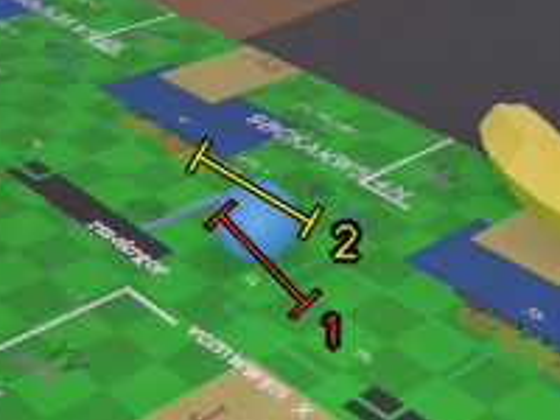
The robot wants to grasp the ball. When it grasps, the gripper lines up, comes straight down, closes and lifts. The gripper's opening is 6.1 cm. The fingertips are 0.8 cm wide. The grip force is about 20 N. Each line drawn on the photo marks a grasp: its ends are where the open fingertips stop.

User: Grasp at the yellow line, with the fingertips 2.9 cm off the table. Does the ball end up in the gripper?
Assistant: No
